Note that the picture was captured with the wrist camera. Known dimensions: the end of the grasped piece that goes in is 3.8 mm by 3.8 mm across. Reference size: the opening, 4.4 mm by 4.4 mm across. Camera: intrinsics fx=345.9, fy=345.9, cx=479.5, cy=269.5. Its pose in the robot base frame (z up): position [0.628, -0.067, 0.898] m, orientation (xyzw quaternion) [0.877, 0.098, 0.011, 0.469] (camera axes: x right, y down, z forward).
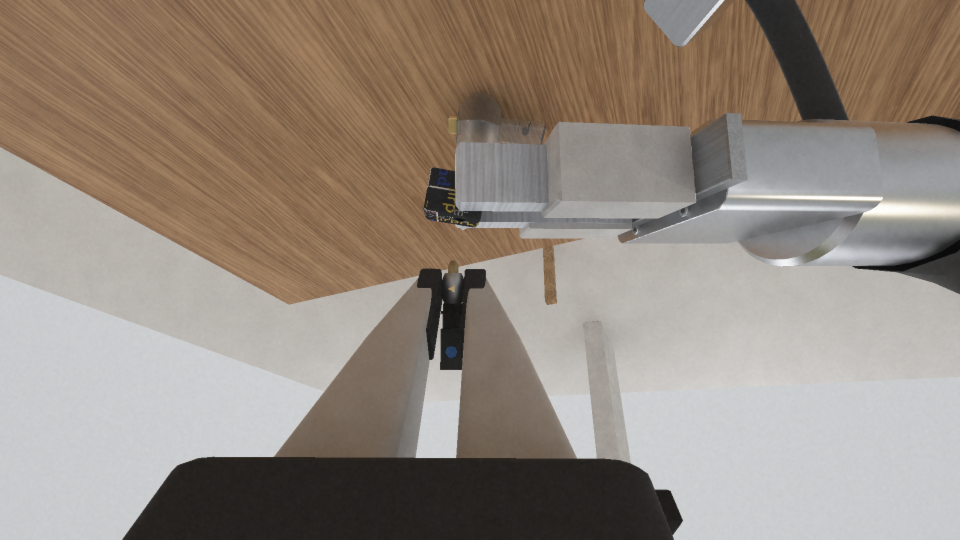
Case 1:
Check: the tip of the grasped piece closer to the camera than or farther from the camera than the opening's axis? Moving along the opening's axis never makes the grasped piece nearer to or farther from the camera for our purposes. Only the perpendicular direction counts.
closer
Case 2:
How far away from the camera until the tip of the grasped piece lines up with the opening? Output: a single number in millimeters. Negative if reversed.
3.9
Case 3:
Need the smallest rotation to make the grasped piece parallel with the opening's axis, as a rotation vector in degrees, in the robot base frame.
[0, -8, -4]
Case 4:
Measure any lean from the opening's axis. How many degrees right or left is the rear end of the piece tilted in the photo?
8° right.
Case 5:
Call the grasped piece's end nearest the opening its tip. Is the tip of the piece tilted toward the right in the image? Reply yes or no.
no
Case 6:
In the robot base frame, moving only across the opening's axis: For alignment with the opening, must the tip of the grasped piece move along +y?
no
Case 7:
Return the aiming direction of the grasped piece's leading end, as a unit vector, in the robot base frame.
[-0.15, 0.45, -0.88]
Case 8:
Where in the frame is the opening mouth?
[459, 220]
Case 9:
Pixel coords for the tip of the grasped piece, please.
[453, 261]
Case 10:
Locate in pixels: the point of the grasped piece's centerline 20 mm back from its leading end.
[452, 313]
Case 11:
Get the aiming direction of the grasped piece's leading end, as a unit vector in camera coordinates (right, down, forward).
[0.00, -0.99, 0.10]
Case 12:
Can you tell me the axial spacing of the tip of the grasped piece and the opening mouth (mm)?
17.4
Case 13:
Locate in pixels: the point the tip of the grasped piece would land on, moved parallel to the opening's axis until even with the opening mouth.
[460, 217]
